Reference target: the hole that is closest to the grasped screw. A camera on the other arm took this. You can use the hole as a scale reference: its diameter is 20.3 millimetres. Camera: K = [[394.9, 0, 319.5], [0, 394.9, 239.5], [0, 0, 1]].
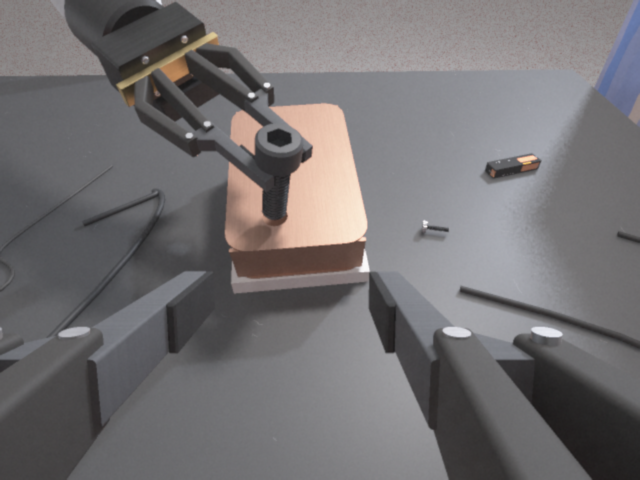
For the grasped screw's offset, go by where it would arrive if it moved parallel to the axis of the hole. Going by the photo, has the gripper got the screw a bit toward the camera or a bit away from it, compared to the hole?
A bit toward the camera, 2 mm.

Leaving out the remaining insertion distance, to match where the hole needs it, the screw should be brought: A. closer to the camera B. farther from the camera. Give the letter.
B

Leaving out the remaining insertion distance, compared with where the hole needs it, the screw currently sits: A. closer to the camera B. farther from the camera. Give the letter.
A

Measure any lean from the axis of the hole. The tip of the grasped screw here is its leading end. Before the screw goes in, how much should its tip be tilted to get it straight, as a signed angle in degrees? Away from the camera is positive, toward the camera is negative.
-4°

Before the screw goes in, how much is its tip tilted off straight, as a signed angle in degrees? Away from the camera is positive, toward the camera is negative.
+4°

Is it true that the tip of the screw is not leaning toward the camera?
Yes

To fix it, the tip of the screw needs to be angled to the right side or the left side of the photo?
It needs to be angled to the right side.

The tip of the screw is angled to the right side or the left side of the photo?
It is angled to the left side.
